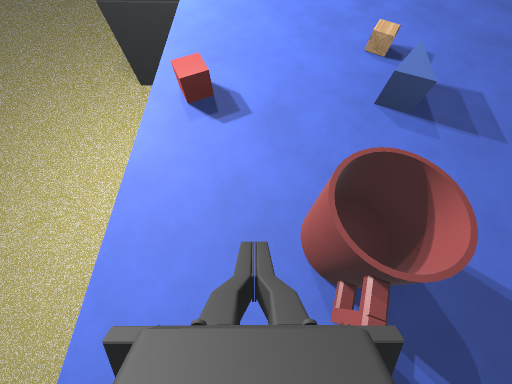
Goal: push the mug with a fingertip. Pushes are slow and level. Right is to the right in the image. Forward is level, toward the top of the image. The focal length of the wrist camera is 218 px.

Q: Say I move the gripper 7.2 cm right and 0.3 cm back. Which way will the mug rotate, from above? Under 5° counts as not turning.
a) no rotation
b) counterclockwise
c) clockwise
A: b
